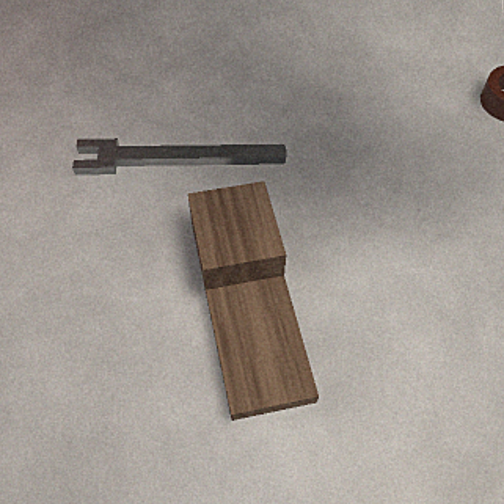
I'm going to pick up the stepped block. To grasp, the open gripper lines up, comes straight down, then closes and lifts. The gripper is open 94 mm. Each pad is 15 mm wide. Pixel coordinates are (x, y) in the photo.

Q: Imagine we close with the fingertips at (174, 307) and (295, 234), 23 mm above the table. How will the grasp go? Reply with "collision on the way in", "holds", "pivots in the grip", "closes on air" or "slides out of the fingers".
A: holds
